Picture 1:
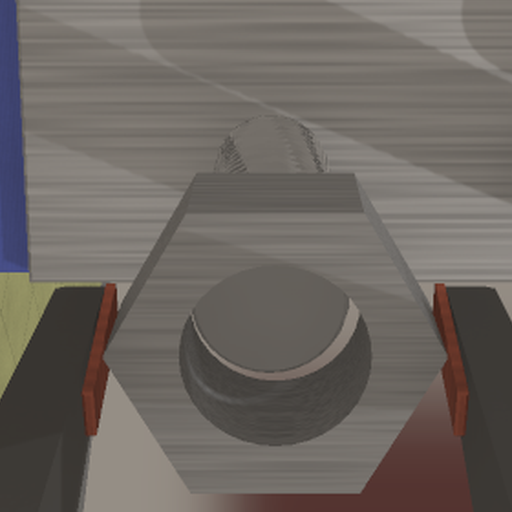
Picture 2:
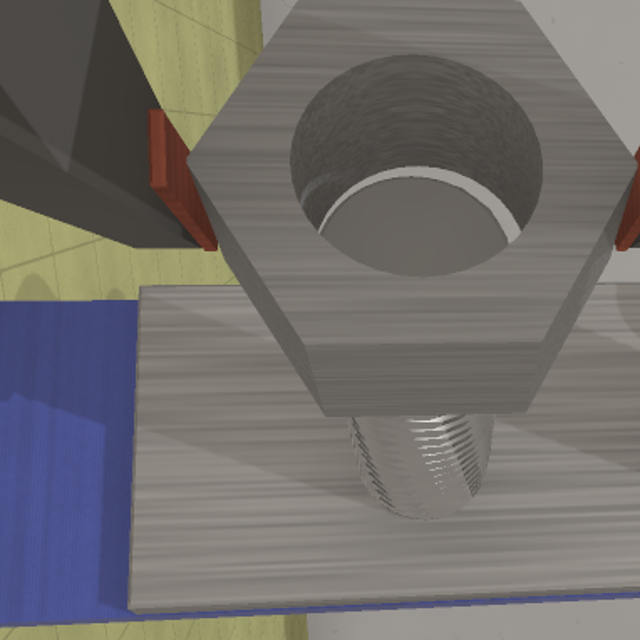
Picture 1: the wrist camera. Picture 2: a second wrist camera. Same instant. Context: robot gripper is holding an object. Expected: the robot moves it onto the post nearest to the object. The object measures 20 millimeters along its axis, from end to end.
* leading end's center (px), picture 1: (275, 301)
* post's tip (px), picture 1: (269, 300)
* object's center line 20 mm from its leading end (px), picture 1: (275, 356)
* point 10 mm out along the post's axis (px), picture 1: (269, 326)
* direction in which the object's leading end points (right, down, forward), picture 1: [0.00, -0.22, 0.98]
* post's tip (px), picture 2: (414, 261)
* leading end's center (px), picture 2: (421, 260)
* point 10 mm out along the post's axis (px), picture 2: (412, 217)
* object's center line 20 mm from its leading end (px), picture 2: (418, 164)
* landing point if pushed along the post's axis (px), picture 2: (421, 261)
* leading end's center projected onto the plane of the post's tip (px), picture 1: (275, 300)
